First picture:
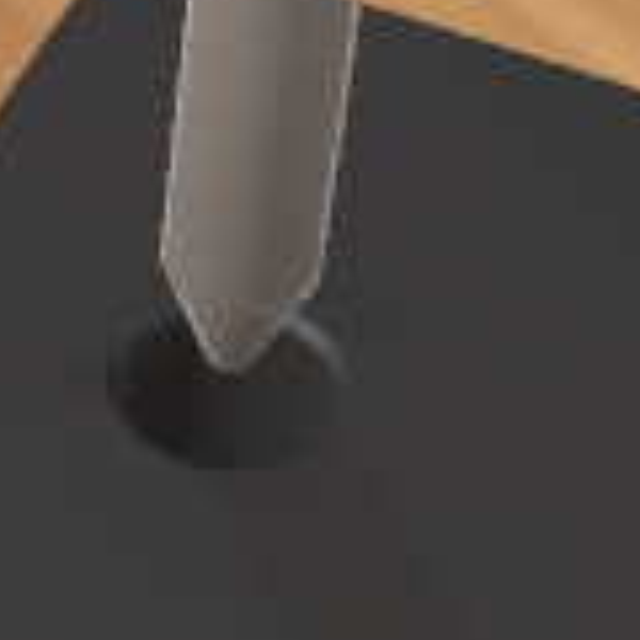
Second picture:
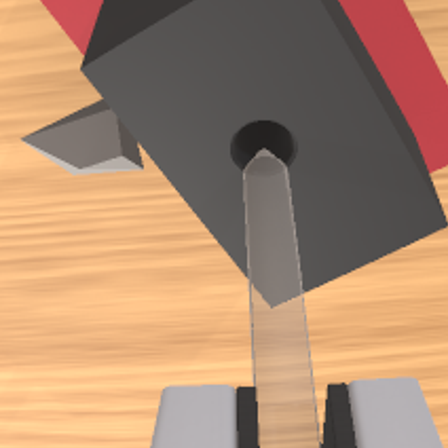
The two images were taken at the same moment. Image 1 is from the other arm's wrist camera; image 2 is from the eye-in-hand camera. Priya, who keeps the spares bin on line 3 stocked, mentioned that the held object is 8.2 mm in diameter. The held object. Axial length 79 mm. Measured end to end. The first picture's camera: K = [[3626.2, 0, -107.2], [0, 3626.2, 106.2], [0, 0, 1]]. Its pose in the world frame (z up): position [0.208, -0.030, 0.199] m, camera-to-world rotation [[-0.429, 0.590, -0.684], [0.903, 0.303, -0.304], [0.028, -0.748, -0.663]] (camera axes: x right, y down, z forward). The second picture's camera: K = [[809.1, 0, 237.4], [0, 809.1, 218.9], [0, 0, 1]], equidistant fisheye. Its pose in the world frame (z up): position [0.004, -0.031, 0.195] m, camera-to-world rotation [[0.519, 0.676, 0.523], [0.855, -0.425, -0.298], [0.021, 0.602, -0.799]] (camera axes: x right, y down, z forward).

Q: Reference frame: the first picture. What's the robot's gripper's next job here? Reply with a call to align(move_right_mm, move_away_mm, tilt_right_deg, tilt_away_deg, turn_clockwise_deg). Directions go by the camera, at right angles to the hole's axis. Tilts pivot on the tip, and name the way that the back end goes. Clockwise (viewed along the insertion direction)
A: align(0.2, 0.0, 0, 0, 0)
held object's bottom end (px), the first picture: [228, 360]
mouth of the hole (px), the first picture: [229, 381]
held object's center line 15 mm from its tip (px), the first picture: [255, 148]
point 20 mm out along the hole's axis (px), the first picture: [265, 97]
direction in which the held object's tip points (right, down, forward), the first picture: [-0.03, 0.75, 0.66]
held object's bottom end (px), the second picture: [263, 153]
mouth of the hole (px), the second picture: [263, 148]
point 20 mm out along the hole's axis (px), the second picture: [269, 209]
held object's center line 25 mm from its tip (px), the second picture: [270, 234]
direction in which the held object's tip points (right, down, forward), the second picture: [-0.02, -0.60, 0.80]
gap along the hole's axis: 2 mm
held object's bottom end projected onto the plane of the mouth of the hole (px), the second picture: [263, 149]
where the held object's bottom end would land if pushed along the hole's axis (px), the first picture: [225, 381]
